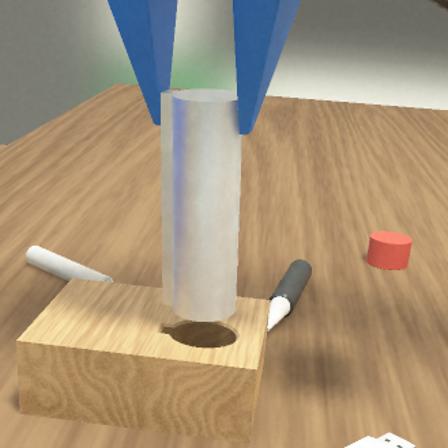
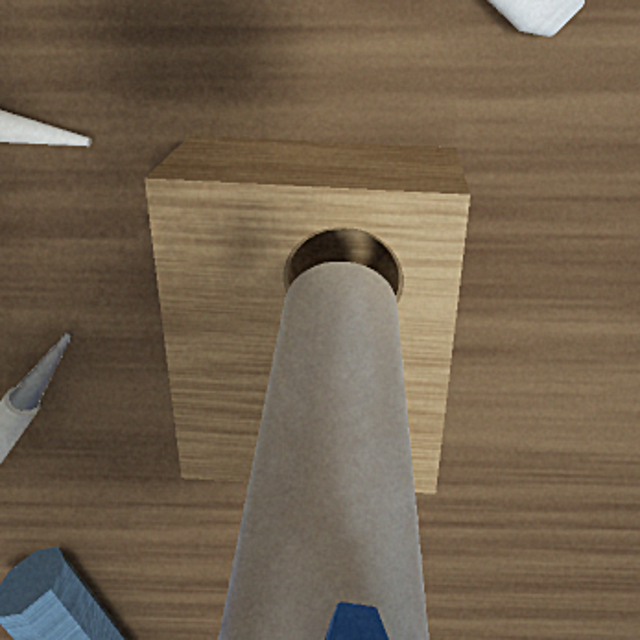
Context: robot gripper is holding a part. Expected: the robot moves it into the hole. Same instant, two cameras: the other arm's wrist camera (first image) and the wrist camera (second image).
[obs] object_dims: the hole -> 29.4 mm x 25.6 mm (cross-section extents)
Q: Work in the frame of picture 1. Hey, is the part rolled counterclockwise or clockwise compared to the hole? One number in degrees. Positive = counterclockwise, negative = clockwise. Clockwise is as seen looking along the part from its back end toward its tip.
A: -13.4
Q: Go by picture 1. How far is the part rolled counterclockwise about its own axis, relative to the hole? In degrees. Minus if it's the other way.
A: -13.4
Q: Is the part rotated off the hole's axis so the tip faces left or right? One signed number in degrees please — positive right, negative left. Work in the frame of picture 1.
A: 2.6
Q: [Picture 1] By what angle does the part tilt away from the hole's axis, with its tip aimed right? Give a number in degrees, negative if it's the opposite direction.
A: 2.6
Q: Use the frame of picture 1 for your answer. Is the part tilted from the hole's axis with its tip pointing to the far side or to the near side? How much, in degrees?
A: far side, 2.9°
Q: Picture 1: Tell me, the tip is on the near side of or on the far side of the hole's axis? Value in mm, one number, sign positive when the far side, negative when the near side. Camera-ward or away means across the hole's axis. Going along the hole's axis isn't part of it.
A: -0.2
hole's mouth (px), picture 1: [203, 333]
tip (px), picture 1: [204, 308]
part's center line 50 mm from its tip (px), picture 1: [206, 178]
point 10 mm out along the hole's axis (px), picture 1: [205, 309]
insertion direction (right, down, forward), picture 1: [-0.07, 0.90, 0.44]
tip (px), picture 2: [340, 309]
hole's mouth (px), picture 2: [343, 281]
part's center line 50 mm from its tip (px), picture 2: [329, 534]
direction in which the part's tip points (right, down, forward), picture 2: [-0.01, -0.44, 0.90]
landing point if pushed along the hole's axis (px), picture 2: [344, 283]
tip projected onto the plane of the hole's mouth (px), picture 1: [202, 333]
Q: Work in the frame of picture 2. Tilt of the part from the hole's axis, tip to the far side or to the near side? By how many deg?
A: near side, 1.9°
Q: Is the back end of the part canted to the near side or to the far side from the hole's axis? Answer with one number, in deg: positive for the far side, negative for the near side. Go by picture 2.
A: 1.9
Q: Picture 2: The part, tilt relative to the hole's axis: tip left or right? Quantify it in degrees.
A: left, 3.4°
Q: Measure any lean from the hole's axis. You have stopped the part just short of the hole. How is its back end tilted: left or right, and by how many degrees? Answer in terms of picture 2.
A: Right, 3.4°
